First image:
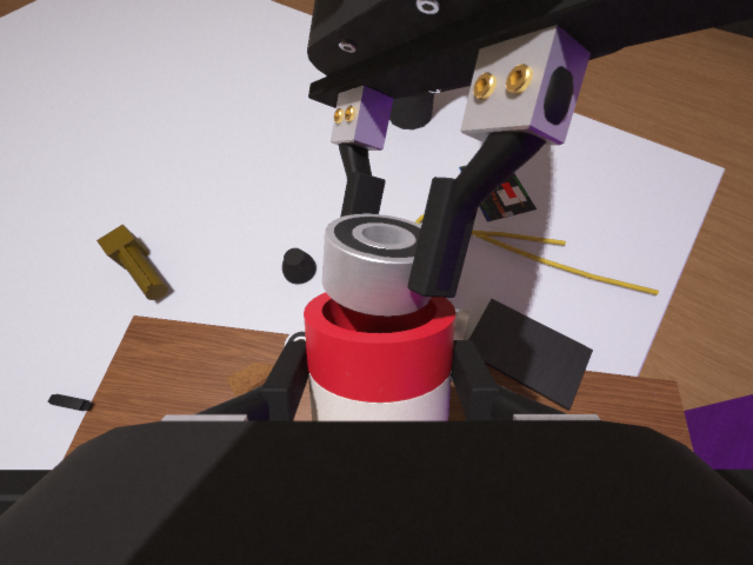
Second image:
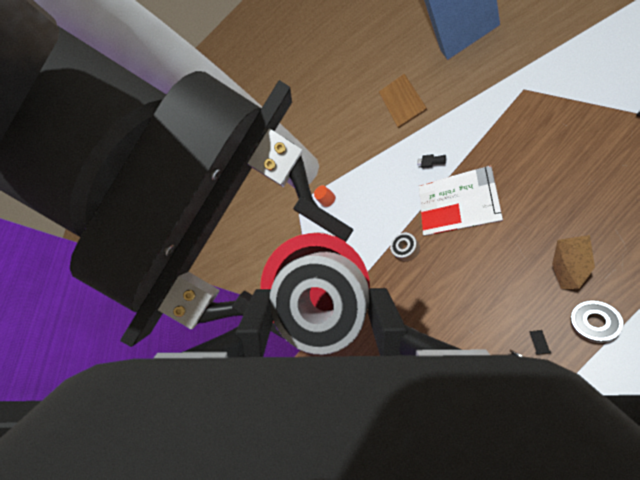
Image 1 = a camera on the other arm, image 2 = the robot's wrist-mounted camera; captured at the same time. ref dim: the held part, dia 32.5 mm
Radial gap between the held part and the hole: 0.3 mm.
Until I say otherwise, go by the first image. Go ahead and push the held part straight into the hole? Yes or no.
No. Tilt the held part's rear end 8° left and 11° away from the camera, pivoting on its leading end. Shift the held part 0.6 mm right and 4.4 mm toward the camera. Then push it straight in.
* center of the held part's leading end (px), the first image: [377, 283]
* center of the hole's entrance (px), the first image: [379, 307]
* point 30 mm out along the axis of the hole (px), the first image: [378, 201]
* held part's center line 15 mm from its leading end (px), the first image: [384, 236]
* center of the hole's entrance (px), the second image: [315, 287]
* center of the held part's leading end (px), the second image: [325, 295]
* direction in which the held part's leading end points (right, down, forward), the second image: [0.23, -0.04, 0.97]
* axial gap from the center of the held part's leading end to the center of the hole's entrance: 5.8 mm
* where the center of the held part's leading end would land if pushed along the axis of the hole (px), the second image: [325, 292]
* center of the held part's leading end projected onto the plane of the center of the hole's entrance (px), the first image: [377, 301]
